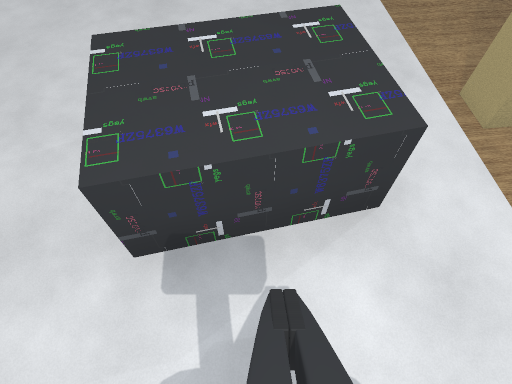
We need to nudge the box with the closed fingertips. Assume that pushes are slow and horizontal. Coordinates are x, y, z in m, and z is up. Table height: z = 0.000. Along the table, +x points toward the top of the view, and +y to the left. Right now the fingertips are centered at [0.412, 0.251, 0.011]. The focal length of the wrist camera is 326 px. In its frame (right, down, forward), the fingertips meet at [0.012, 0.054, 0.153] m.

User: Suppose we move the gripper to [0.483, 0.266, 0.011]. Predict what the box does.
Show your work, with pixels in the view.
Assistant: The push goes from [282, 306] to [250, 183].
In the view, it goes mostly up.
The center of mass is at [242, 124]. Projected to the push's height, it's at [243, 151].
The push's line passes through the center of mass.
Pushing up, through the center of mass, slides it with almost no turn.
Answer: It slides along with almost no turn.

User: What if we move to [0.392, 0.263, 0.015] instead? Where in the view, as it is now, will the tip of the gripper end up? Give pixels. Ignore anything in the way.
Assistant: [257, 352]

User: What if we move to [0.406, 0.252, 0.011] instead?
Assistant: [279, 318]
